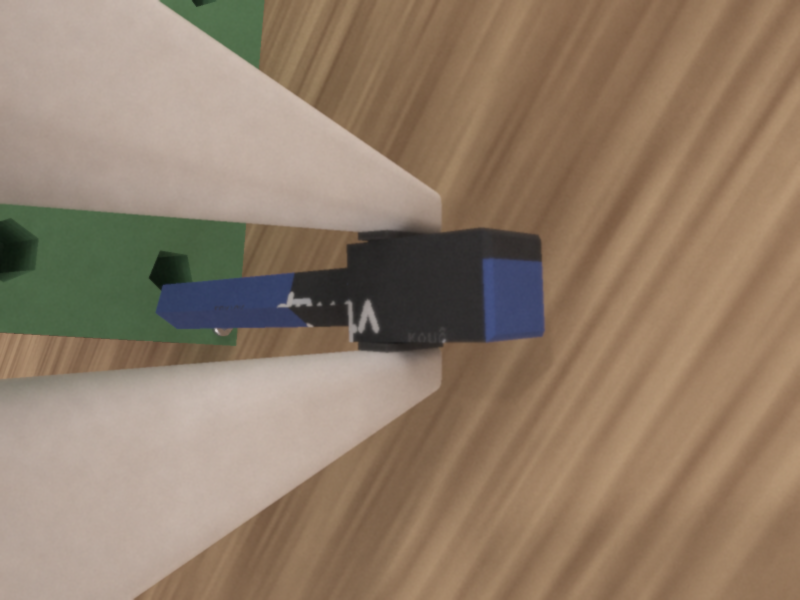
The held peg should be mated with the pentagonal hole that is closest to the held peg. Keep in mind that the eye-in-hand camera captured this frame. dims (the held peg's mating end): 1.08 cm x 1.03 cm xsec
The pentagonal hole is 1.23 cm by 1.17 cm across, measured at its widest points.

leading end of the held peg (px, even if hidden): (175, 304)
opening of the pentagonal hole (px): (172, 273)
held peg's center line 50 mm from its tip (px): (322, 296)
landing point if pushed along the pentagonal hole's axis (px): (153, 304)
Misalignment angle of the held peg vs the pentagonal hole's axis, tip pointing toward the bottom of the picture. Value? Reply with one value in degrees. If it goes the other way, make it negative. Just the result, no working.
2
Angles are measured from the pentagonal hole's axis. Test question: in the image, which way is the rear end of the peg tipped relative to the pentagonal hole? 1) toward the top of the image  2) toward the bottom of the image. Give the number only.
1
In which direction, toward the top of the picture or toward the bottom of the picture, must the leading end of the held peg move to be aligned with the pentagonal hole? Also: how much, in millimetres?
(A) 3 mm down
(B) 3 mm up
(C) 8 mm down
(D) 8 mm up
D
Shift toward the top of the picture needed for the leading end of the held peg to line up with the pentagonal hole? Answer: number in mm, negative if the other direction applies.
8
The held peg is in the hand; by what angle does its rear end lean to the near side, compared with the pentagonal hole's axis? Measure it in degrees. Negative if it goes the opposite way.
-1
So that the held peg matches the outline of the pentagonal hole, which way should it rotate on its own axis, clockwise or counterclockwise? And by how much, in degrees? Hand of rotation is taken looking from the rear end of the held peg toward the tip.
clockwise, 6 deg
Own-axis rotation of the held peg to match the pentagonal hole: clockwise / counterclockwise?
clockwise
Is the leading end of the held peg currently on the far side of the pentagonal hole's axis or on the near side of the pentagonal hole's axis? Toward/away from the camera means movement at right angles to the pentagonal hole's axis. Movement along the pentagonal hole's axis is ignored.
near side
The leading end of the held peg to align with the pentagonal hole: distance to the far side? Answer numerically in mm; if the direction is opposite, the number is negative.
5
